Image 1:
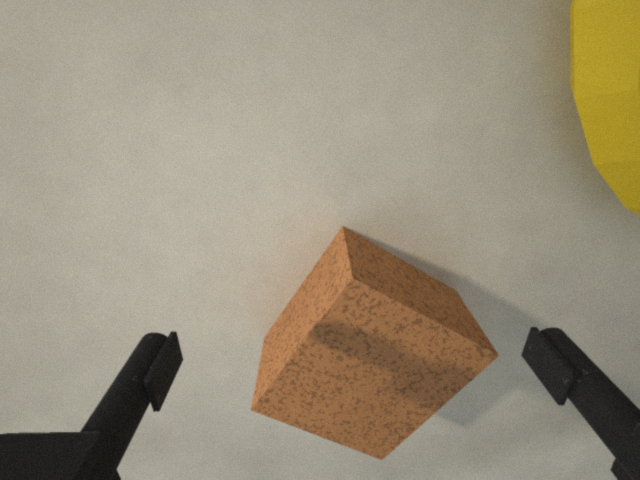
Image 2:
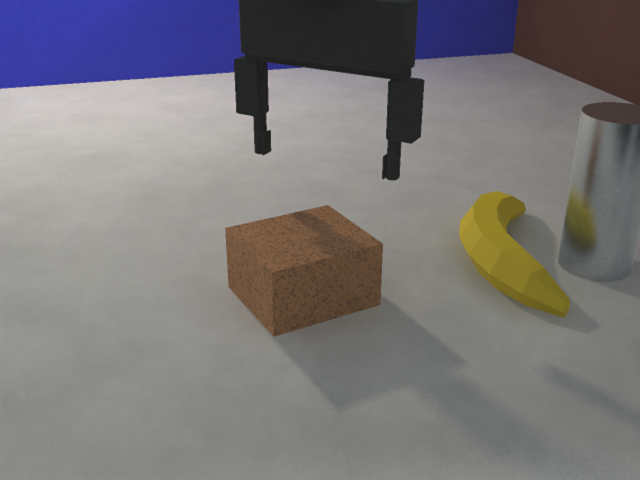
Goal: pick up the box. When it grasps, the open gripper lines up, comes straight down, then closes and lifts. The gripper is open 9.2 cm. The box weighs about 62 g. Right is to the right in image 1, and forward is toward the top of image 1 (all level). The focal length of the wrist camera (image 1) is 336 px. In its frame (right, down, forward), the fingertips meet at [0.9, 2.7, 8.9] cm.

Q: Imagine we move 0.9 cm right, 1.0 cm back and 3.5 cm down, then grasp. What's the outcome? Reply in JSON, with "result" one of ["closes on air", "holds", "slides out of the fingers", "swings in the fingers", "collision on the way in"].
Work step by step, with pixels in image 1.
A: Open fingertips: [243, 298] and [489, 295]
Their height above the table: 4.1 cm
Way in: clear.
The fingers overlap it by 0.4 cm from their tips.
They meet a corner or a slope.
That's too steep for friction to hold.
Answer: {"result": "slides out of the fingers"}

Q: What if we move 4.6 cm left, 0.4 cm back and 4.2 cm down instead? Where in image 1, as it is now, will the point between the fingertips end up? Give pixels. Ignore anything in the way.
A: [222, 273]

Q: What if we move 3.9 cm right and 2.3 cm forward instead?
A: [522, 267]

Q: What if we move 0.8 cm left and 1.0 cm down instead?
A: [322, 318]

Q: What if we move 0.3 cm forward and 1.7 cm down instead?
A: [348, 296]

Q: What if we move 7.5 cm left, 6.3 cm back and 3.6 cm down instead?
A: [169, 395]

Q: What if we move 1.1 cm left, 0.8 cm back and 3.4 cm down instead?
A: [312, 295]
